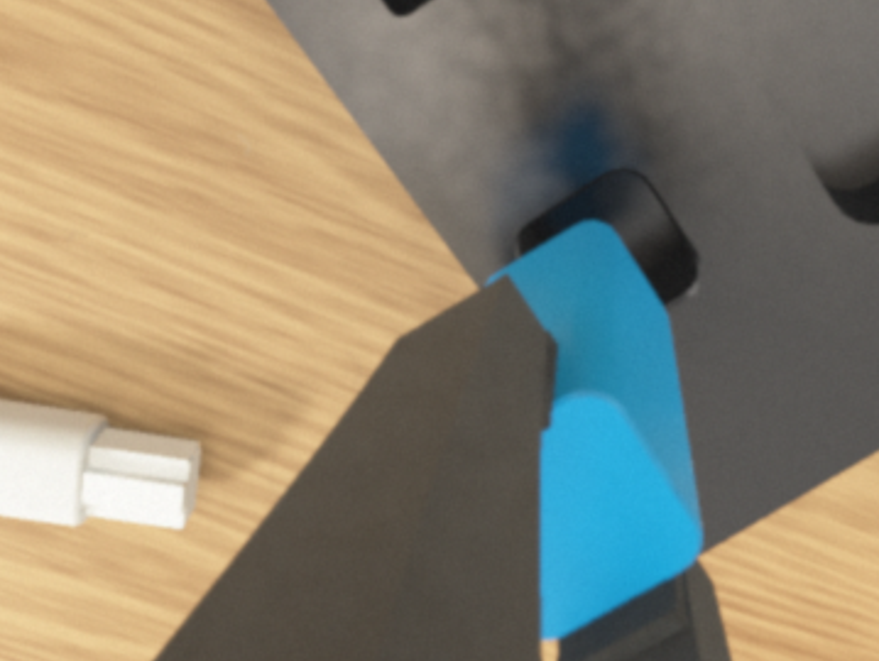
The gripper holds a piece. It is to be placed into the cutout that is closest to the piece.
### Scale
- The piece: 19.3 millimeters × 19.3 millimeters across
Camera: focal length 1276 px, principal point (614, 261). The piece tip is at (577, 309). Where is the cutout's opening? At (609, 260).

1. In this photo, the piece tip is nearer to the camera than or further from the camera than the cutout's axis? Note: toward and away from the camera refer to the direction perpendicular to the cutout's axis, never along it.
further
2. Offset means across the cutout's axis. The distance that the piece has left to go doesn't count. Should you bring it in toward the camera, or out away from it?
In toward the camera
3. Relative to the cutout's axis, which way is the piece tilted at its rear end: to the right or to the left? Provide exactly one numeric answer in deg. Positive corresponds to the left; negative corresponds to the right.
+1
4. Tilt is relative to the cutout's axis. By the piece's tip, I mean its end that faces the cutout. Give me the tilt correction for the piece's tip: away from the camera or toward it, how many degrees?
Toward the camera, 2°
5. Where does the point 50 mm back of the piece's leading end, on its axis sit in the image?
(567, 483)
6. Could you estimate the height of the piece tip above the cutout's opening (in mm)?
10.8 mm
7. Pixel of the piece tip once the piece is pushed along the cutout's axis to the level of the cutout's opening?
(576, 281)
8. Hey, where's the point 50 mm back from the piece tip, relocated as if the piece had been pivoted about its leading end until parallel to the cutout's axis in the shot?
(578, 499)
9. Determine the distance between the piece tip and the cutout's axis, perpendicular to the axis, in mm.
5.4 mm
